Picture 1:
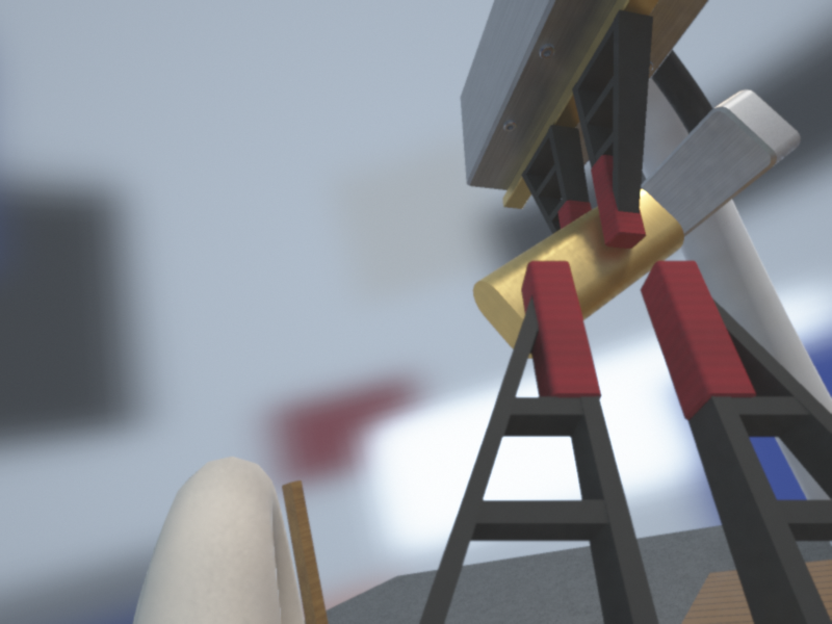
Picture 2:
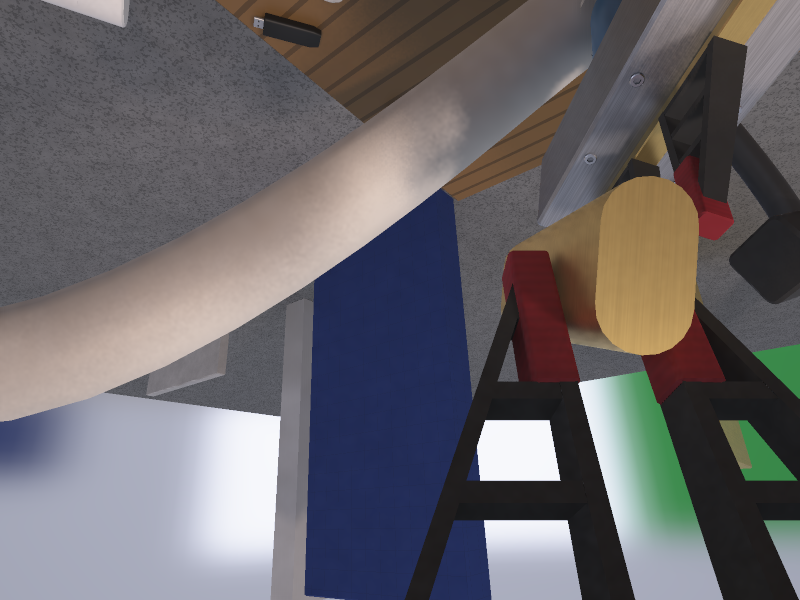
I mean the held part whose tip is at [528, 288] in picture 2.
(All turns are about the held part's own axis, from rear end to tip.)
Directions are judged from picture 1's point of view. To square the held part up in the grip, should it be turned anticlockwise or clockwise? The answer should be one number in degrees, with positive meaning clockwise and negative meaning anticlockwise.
4
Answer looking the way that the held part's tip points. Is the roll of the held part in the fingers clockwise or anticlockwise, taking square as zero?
clockwise
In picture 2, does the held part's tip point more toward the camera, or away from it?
away
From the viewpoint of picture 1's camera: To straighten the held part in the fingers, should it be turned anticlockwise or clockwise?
clockwise
